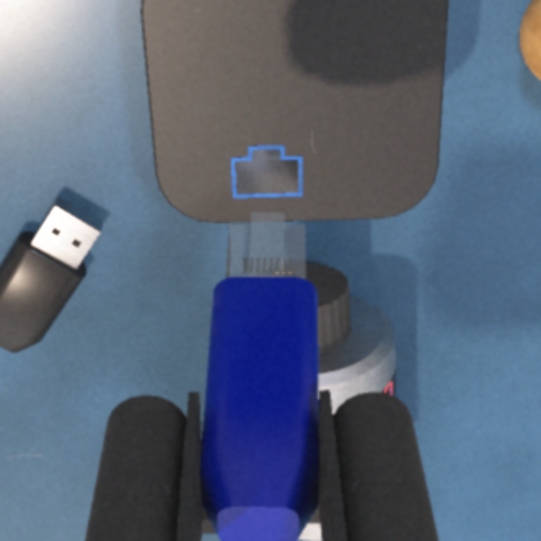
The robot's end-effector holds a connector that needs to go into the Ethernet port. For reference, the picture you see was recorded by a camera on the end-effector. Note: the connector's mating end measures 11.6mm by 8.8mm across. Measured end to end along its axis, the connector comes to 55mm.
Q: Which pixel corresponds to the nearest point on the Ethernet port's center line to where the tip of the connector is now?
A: (267, 301)
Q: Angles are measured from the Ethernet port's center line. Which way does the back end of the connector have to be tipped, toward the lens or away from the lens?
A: Toward the lens
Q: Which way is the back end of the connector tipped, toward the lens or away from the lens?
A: Away from the lens
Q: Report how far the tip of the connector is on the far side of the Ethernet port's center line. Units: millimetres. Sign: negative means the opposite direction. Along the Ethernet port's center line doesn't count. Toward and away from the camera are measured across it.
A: -11.1
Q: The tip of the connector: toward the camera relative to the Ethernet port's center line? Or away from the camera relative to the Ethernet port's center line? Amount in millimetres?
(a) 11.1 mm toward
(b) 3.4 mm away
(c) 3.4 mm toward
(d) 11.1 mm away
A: a
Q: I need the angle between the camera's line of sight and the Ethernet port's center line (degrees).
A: 26 degrees
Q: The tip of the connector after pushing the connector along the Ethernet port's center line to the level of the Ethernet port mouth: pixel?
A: (267, 121)
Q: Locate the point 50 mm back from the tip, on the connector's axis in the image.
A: (259, 496)
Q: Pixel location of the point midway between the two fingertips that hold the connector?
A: (260, 442)
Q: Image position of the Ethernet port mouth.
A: (267, 177)
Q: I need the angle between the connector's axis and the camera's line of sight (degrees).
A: 40 degrees
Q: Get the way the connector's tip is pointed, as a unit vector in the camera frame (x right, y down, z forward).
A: [0.02, -0.74, 0.67]
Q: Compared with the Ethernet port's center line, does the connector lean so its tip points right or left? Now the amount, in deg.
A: right, 1 degree
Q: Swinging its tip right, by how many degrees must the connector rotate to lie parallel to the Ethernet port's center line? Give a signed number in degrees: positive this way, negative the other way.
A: -1
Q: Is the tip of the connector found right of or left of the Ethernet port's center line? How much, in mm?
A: right, 0.1 mm
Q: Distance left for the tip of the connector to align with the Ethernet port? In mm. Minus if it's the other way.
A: 0.1
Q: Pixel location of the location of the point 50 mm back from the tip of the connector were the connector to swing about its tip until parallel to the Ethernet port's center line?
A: (268, 441)
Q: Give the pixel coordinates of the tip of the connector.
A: (267, 239)
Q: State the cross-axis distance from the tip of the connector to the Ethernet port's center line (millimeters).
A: 11.1 mm
